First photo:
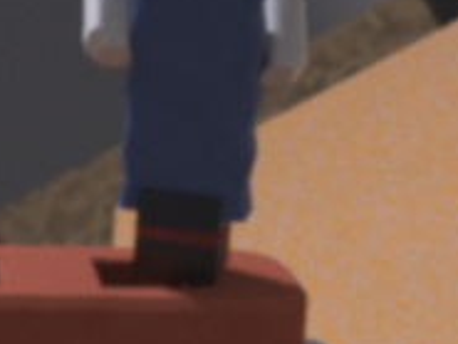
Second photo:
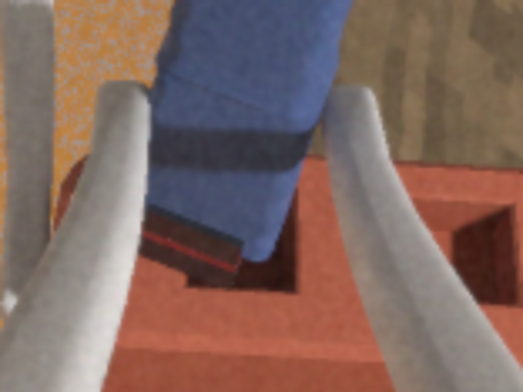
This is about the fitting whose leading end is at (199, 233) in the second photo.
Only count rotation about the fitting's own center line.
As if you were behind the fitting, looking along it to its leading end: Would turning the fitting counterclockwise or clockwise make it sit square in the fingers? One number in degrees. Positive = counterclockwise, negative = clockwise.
20
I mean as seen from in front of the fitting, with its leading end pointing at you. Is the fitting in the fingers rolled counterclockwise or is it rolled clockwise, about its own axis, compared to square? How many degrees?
20 degrees counterclockwise
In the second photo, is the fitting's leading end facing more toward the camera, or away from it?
away
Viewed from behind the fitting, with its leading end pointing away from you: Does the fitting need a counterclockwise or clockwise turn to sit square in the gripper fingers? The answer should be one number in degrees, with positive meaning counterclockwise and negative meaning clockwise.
20
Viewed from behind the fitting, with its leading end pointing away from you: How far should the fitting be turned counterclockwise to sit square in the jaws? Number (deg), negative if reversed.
20
